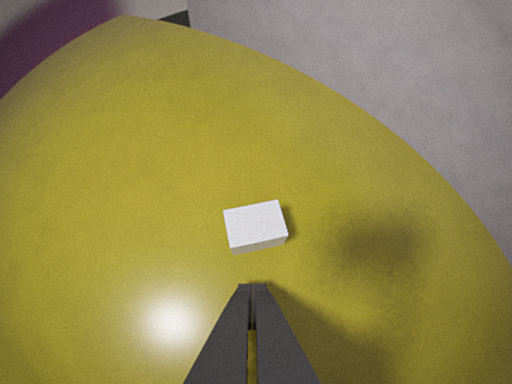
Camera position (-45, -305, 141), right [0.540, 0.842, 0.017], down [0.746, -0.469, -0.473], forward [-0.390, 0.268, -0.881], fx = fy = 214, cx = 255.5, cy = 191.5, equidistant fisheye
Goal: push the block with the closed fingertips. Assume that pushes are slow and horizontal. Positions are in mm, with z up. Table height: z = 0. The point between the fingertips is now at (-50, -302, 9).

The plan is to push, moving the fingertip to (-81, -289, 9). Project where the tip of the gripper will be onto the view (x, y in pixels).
(243, 236)

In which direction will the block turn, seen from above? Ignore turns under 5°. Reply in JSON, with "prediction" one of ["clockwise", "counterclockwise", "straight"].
{"prediction": "clockwise"}
